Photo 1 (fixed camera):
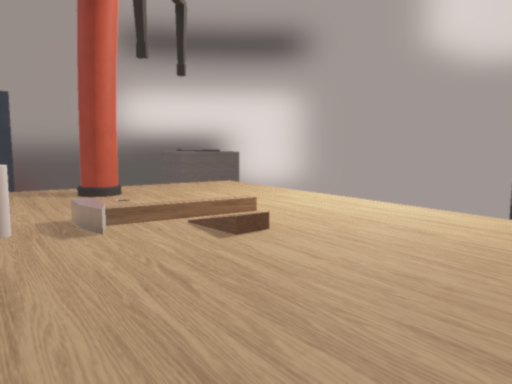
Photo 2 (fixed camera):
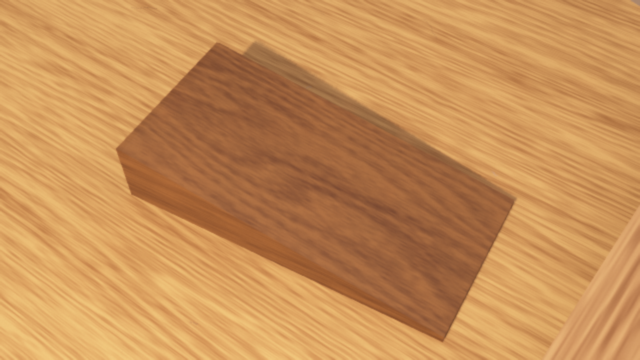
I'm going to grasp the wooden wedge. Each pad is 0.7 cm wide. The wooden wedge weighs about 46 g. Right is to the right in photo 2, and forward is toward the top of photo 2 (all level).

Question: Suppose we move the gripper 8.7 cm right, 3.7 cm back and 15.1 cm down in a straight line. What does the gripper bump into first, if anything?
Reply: Nothing
